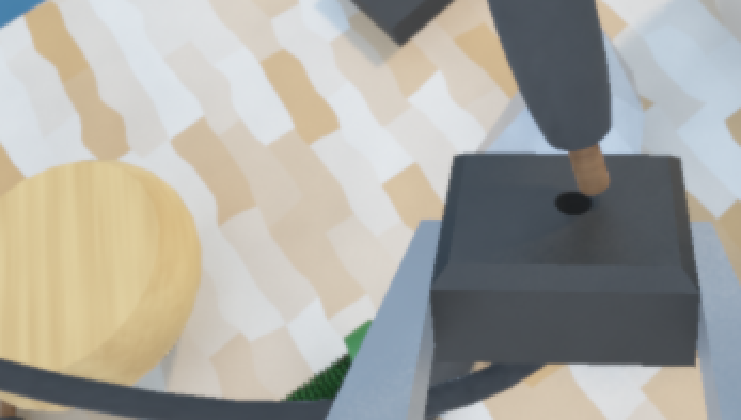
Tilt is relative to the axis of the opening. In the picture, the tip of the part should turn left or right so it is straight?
left

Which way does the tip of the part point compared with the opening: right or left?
Right

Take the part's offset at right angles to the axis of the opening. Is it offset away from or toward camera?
Away

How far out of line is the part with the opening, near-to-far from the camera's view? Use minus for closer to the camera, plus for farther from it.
+0.8 mm

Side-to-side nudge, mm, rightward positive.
-3.1 mm

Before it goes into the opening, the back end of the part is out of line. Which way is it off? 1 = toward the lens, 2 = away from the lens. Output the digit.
1
